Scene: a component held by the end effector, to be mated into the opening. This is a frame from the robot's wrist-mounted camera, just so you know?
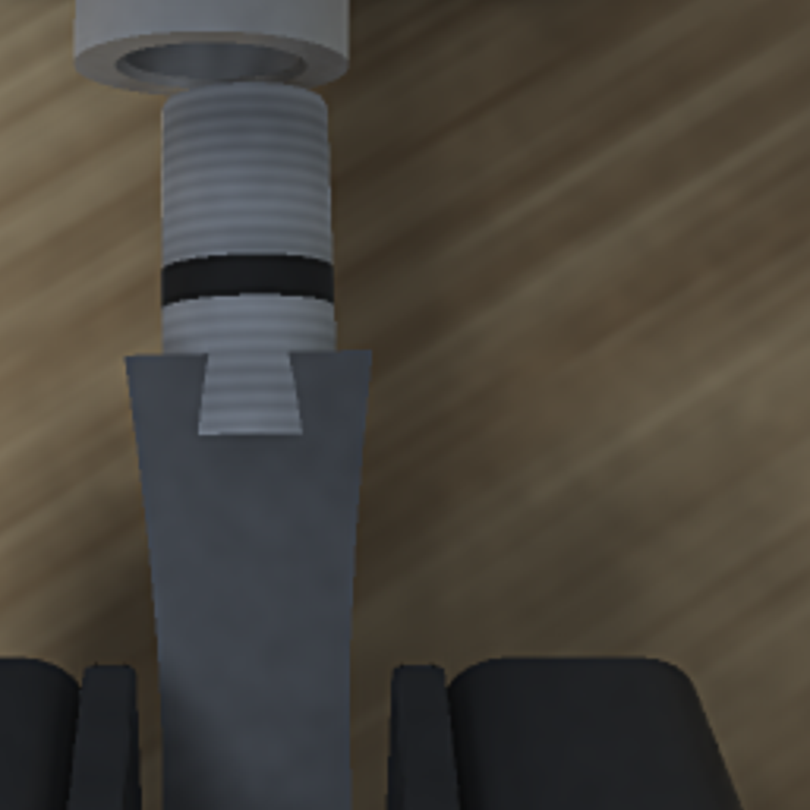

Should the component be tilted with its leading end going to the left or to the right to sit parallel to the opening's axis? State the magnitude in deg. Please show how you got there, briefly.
Leading end at (244, 103)
20 mm back along its center line: (253, 613)
If it were straight, that would be at (242, 612)
The difference has a component of 11.3 px to the right
At about 26.14 px/mm, that's 11.3 / 26.14 = 0.4 mm
Its tail end leans asin(0.4 / 20) = 1° that way, so its leading end points to the left
=> 1 degree right
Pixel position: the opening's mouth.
(211, 66)
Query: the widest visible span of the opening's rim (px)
175
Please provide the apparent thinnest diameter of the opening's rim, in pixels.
42
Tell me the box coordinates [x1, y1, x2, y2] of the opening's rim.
[123, 44, 298, 86]
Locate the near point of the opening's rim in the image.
(210, 44)
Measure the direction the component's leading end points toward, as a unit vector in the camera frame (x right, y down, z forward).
[-0.02, -0.94, 0.34]
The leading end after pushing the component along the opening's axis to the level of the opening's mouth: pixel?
(244, 75)
